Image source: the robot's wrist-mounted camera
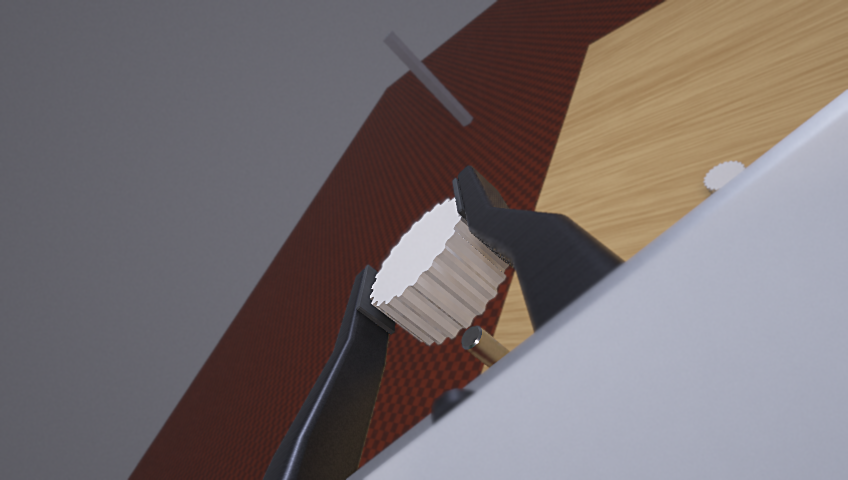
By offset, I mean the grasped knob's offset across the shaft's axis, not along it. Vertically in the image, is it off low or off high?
High
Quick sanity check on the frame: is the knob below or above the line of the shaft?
Above
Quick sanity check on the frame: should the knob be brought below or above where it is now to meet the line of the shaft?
Below
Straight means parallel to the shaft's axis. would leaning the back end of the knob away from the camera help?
no
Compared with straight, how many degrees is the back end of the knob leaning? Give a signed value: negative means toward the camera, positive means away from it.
+7°
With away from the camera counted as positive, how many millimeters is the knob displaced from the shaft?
3 mm
